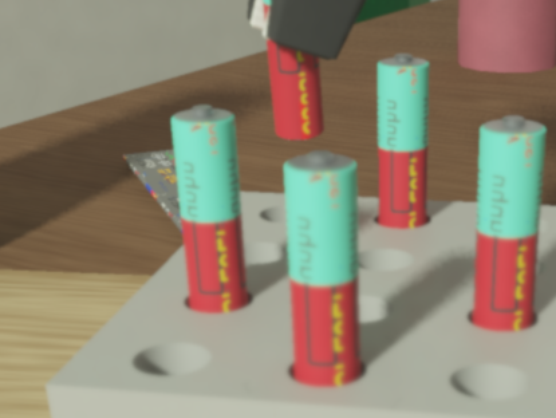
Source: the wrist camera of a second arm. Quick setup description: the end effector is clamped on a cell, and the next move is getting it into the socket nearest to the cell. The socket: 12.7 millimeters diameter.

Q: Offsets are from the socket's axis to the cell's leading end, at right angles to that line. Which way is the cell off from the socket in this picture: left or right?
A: right

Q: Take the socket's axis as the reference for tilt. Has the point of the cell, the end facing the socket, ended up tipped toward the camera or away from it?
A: Away from it

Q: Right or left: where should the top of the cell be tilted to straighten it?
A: right

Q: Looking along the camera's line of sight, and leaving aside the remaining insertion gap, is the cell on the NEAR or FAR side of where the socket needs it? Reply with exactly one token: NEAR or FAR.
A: FAR
